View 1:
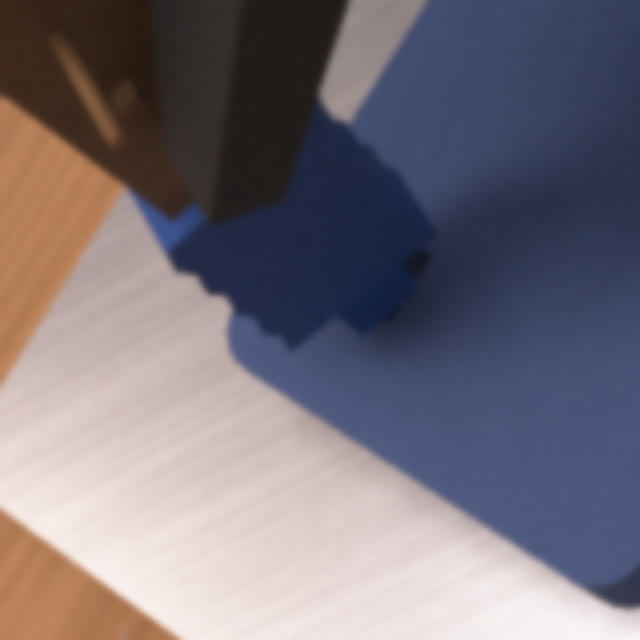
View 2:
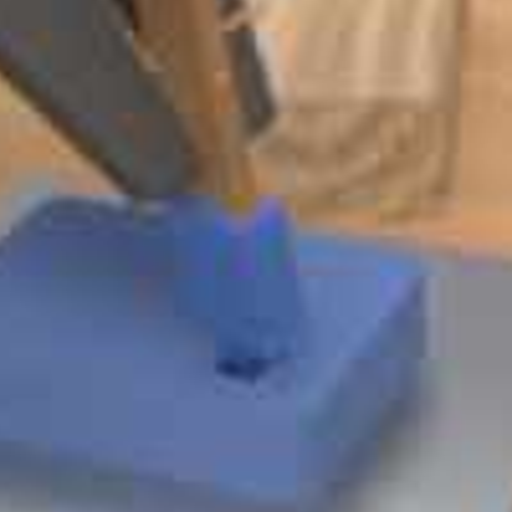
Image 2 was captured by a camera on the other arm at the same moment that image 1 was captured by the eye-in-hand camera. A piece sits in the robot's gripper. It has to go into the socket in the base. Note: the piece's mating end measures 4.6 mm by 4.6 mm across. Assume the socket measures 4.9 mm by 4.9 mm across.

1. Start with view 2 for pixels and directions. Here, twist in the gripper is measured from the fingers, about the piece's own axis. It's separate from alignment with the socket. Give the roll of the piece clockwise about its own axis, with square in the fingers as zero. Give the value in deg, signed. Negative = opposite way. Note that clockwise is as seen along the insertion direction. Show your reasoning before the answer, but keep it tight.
Across its tip, its midline runs from (239, 369) to (273, 343)
Square in the fingers, that would run from (239, 369) to (273, 343)
So it's rolled about 0°
Answer: 0
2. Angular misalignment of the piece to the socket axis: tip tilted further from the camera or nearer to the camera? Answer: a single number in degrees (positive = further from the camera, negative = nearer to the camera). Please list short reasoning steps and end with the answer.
Tip at (256, 356)
30 mm back along its center line: (200, 109)
If it were straight, that would be at (228, 80)
The difference has a component of 21.6 px nearer to the camera
At about 4.81 px/mm, that's 21.6 / 4.81 = 4.5 mm
Its rear end leans asin(4.5 / 30) = 9° that way, so its tip points further from the camera
Answer: 9
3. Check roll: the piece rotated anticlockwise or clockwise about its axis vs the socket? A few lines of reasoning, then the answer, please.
Across its tip, its midline runs from (239, 369) to (273, 343)
Matched to the socket, that would run from (247, 372) to (266, 341)
So it's rolled about 22° clockwise
Answer: clockwise
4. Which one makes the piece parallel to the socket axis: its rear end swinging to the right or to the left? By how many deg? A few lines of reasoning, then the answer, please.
Tip at (256, 356)
30 mm back along its center line: (200, 109)
If it were straight, that would be at (228, 80)
The difference has a component of 30.5 px to the left
At about 11.19 px/mm, that's 30.5 / 11.19 = 2.7 mm
Its rear end leans asin(2.7 / 30) = 5° that way, so its tip points to the right
Answer: right, 5°
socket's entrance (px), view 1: (382, 271)
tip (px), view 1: (375, 288)
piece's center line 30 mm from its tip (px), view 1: (118, 77)
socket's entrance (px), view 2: (243, 363)
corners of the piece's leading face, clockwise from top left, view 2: (224, 360), (258, 334), (289, 353), (255, 379)
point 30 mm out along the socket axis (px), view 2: (214, 88)
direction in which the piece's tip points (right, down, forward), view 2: [0.15, 0.71, 0.69]
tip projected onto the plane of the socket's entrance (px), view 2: (257, 362)
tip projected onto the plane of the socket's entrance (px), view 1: (379, 291)
